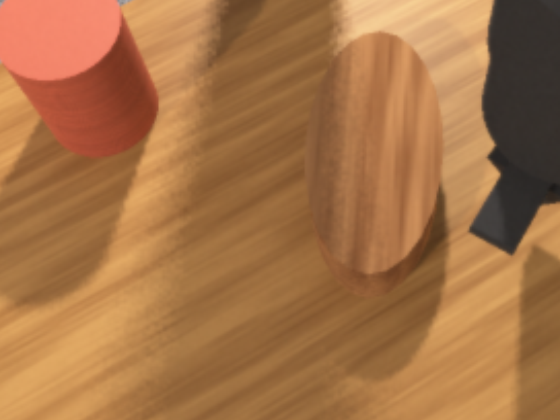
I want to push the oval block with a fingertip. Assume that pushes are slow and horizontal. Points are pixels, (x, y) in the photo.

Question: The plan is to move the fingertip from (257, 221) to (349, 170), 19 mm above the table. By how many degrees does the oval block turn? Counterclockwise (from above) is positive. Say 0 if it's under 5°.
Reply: 0
